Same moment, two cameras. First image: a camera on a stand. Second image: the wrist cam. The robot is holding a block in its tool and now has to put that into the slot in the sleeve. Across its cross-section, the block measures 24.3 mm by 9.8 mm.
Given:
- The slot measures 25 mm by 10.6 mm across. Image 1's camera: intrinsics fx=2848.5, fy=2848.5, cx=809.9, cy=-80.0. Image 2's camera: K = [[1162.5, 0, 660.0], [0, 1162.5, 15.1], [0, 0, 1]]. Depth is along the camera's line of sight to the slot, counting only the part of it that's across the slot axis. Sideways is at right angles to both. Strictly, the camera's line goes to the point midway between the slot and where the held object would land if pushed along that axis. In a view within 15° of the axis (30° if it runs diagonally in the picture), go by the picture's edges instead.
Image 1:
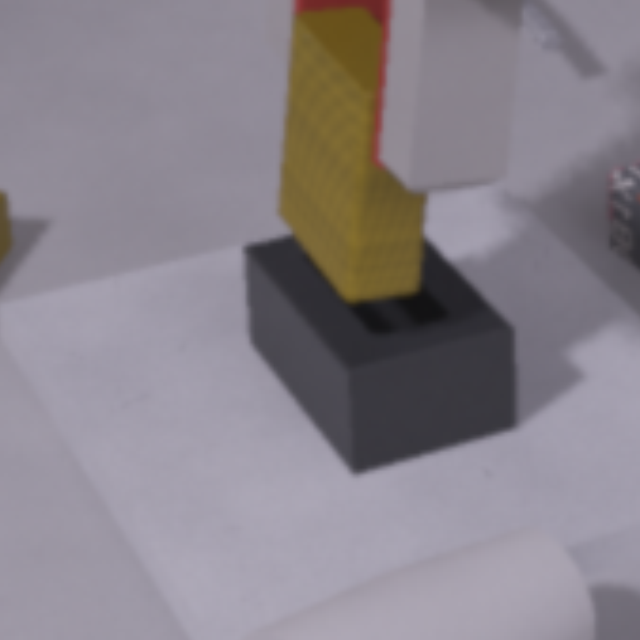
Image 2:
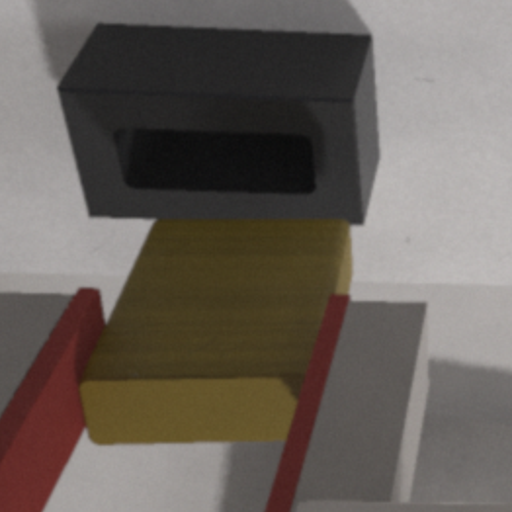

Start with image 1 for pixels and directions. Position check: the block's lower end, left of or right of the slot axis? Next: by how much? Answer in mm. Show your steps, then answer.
Leading end at (346,251), slot at (375,284)
Gap along the axis ≈ 9.5 mm
Pushed straight in, it lands at (350,318)
Its miss has a component of 26.8 px left
Scale that way ≈ 8.01 px/mm
Offset = 26.8 / 8.01 = 3.3 mm
=> left, 3.3 mm

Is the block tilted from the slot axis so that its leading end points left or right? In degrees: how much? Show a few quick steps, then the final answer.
Leading end at (346,251)
20 mm back along its center line: (359,105)
If it were straight, that would be at (338,105)
The difference has a component of 21.1 px right
At about 8.36 px/mm, that's 21.1 / 8.36 = 2.5 mm
Its rear end leans asin(2.5 / 20) = 7° that way, so its leading end points left
=> left, 7°

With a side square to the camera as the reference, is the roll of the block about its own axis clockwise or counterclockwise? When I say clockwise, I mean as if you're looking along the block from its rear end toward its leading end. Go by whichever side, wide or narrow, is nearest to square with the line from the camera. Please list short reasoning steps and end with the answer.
Across its leading end, its midline runs from (309,256) to (383,246)
Square to the camera, that would run from (306,248) to (386,254)
So it's rolled about 24° counterclockwise
=> counterclockwise

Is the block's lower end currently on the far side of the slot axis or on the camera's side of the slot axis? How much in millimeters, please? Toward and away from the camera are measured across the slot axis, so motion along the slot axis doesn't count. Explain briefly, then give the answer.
Image 1: leading end at (346,251), slot at (375,284)
Image 2: leading end at (254,248), slot at (216,162)
Let g be the gap along the axis, d the offset away from image 1's camera, and s the offset to the right in image 1
s ≈ -3.3 mm
In image 1 it looks 4.3 mm out along the axis: 0.87 g + 0.49 d = 4.3
In image 2 it looks 8.3 mm across the axis (right is positive): -1.0 d - 0.04 s = 8.3
Solving: g = 9.5 mm, d = -8.2 mm
=> camera's side, 8.2 mm

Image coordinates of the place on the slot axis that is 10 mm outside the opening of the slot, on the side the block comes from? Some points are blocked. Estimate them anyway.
(371,214)

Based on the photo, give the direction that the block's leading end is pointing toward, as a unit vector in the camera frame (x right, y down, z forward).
[-0.14, 0.92, 0.36]

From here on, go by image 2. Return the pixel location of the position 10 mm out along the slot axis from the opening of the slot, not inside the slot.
(195,215)

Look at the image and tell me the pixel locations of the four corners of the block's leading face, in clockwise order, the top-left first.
(150,217), (350,217), (353,278), (160,279)

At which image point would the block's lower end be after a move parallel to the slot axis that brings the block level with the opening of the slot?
(272,197)

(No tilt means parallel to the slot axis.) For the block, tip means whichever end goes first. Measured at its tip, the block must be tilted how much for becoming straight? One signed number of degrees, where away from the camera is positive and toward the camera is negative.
-7°

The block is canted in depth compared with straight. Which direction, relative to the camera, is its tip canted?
Away from the camera
